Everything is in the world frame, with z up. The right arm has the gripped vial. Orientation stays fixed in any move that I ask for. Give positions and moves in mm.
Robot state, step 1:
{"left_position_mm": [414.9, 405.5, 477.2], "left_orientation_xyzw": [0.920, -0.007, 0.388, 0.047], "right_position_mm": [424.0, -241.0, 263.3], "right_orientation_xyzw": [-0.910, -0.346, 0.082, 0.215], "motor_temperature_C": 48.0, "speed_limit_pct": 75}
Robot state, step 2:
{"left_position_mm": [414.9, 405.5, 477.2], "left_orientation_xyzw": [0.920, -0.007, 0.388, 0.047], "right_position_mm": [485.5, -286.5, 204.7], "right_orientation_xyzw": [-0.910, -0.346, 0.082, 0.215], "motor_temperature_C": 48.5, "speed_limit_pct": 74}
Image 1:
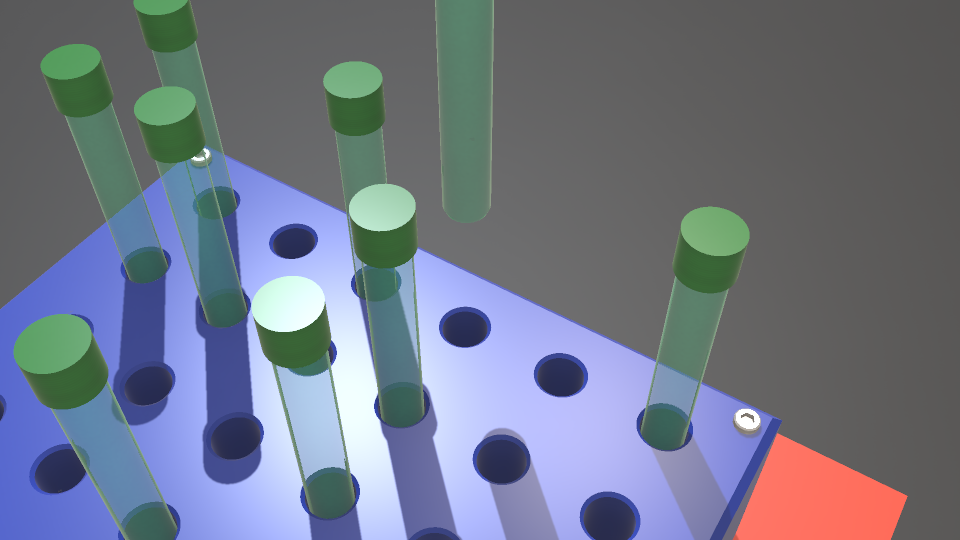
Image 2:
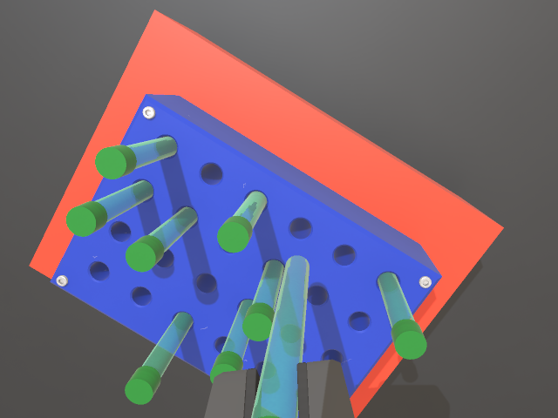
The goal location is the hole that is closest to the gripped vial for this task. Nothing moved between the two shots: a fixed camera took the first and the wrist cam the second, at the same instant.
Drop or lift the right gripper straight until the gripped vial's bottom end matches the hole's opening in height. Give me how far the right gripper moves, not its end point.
[0.0, 0.0, -37.4]
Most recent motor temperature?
48.5 C
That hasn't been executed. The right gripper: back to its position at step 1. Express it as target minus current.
[-61.5, 45.5, 58.6]
